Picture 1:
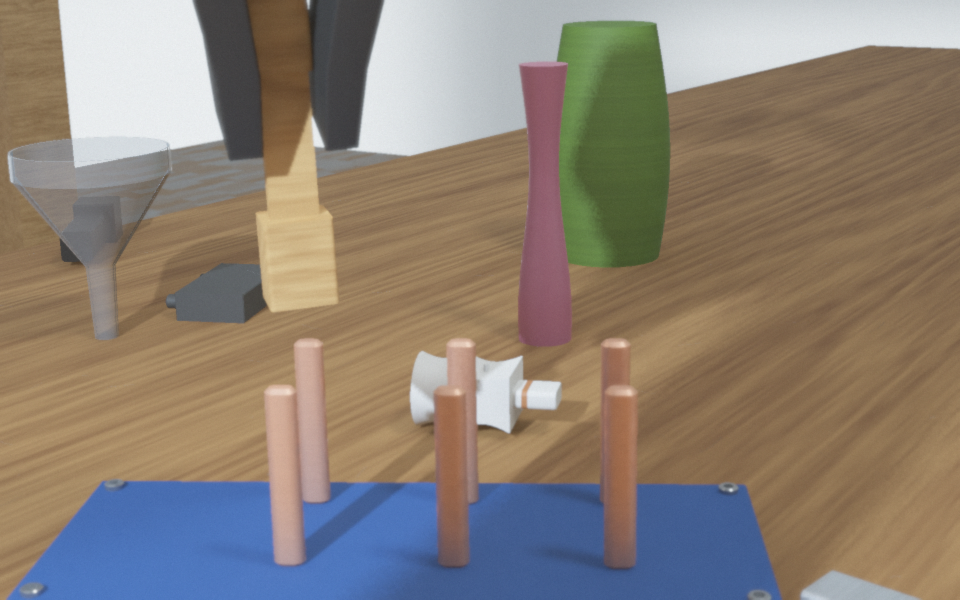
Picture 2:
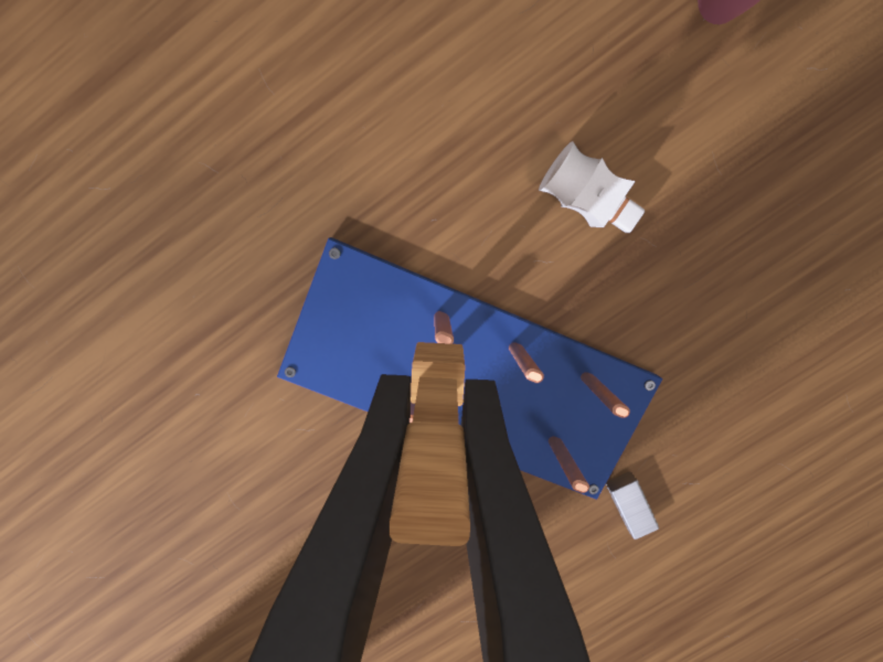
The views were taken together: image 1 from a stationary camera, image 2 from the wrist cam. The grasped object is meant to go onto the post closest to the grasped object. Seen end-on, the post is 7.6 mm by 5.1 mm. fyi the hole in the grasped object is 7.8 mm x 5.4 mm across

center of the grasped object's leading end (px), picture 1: (301, 300)
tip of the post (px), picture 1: (308, 340)
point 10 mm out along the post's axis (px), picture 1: (306, 303)
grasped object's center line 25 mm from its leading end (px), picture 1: (292, 204)
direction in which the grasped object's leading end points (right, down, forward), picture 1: [0.04, 0.95, 0.31]
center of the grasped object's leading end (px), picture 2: (438, 361)
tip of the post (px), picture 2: (444, 339)
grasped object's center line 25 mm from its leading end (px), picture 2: (437, 386)
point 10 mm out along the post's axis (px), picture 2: (445, 345)
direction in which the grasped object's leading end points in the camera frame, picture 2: [0.01, -0.26, 0.97]
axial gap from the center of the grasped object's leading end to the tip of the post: 12.4 mm
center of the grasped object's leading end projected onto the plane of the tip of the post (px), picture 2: (438, 353)
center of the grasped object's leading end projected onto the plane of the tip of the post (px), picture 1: (303, 347)
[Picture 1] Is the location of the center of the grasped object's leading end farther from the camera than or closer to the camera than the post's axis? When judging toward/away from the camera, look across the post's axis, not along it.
closer
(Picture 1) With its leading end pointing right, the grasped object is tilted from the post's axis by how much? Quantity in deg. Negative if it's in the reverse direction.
+2
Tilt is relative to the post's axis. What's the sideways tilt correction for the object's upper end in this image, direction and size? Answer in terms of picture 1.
Right, 2°
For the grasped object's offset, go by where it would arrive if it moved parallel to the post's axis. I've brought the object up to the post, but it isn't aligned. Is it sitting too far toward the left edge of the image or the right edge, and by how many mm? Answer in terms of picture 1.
The left edge, 1.3 mm
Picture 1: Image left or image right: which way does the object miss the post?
Image left
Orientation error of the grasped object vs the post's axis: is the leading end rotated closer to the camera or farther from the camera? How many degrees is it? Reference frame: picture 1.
3° farther
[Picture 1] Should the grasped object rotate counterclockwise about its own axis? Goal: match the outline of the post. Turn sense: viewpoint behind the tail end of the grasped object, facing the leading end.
no
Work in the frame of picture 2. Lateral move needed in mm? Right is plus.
2.5 mm
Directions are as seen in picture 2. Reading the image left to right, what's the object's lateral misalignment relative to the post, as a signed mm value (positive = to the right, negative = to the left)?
-2.5 mm
